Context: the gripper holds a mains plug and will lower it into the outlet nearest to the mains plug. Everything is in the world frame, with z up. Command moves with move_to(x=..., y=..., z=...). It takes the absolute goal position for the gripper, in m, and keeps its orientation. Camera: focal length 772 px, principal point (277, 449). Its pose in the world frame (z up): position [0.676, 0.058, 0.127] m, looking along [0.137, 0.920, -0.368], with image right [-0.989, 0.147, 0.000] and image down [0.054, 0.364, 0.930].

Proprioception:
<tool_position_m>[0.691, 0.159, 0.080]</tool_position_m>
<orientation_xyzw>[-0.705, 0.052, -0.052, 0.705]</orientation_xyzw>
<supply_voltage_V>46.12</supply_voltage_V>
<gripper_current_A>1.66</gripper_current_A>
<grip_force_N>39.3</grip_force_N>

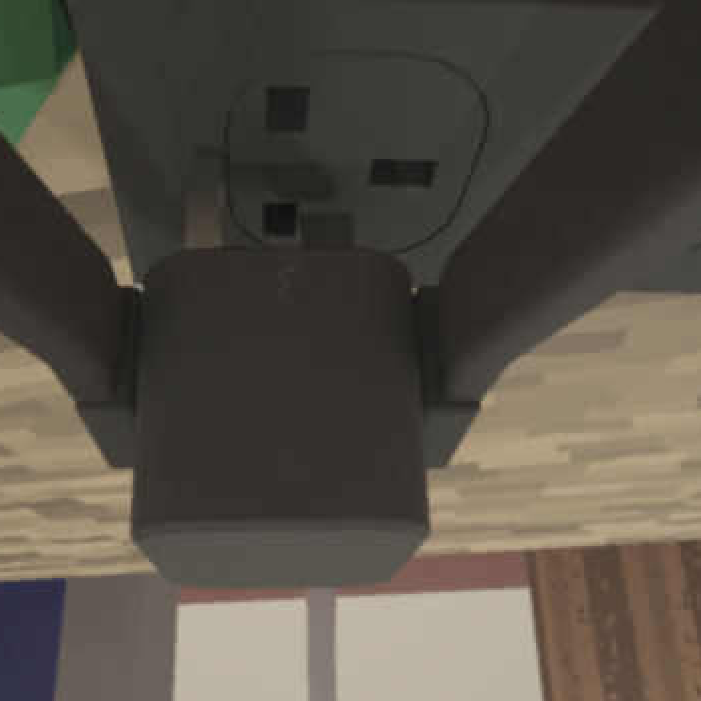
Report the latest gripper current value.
1.66 A
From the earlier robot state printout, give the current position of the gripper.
[0.691, 0.159, 0.080]
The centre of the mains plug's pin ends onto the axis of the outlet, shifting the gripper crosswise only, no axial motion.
move_to(x=0.679, y=0.153, z=0.080)
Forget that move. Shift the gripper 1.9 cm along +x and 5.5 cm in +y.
move_to(x=0.710, y=0.214, z=0.080)
